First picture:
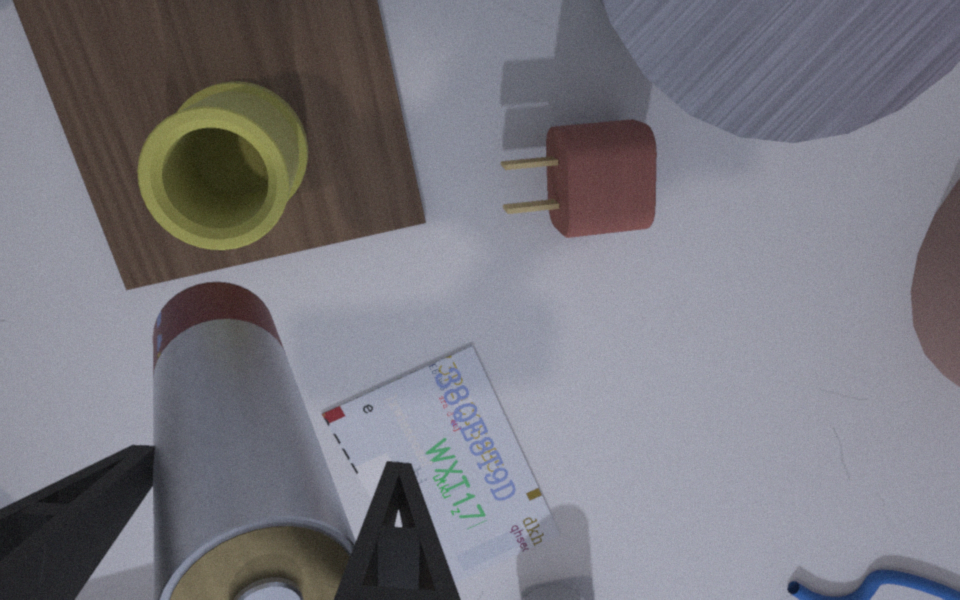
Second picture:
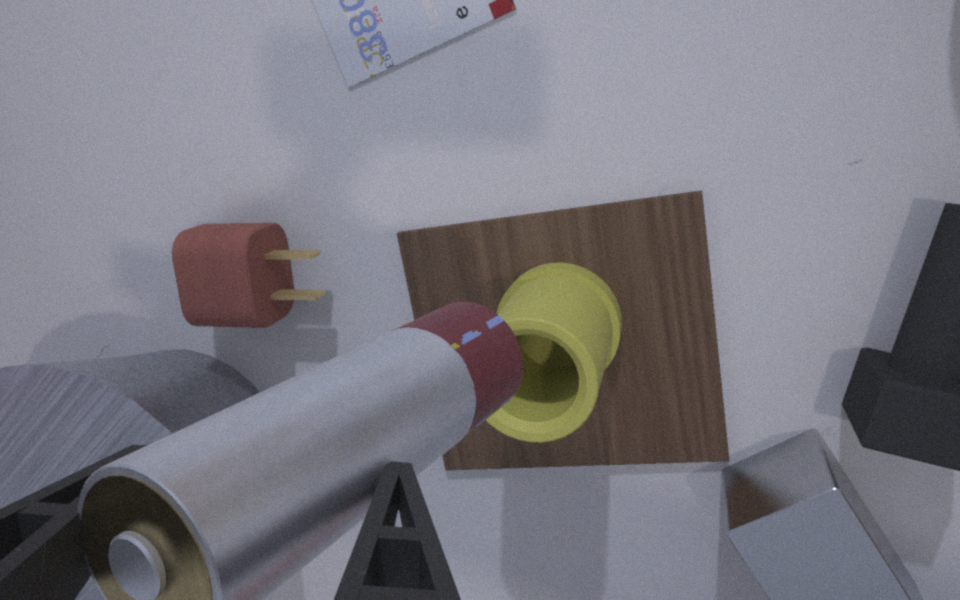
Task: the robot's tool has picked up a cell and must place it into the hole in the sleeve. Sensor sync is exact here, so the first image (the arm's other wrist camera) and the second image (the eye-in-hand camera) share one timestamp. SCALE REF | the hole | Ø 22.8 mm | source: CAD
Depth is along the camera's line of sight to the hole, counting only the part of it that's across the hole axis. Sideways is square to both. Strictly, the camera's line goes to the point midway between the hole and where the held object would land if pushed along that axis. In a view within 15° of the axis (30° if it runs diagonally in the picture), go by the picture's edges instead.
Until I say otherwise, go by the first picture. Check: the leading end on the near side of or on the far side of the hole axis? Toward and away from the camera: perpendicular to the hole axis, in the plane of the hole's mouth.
Far side

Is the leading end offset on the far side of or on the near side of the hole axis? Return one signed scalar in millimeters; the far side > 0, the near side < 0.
+15.1

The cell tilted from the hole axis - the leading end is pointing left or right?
Left

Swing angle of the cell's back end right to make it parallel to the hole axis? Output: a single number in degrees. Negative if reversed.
-12

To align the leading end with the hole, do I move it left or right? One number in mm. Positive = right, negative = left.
-14.8

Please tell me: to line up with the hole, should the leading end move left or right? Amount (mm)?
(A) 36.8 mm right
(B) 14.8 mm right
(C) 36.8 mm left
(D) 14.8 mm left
D
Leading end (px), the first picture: (215, 334)
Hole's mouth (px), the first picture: (214, 181)
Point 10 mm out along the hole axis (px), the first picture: (206, 190)
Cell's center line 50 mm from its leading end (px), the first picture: (244, 492)
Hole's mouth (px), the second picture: (530, 382)
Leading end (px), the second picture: (471, 357)
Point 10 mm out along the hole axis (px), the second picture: (521, 399)
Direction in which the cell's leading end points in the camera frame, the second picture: [0.46, -0.23, 0.86]
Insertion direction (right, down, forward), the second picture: [0.25, -0.28, 0.92]
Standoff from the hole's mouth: 38.8 mm
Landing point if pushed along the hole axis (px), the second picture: (516, 297)
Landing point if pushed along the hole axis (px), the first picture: (243, 269)

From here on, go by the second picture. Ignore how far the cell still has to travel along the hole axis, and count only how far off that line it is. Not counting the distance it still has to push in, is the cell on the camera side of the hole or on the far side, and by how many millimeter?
On the camera side, 16.7 mm.

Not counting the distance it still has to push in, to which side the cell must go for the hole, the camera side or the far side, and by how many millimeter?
To the far side, 16.7 mm.

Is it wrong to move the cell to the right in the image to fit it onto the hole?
No

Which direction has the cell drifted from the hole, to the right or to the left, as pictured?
It has drifted to the left.
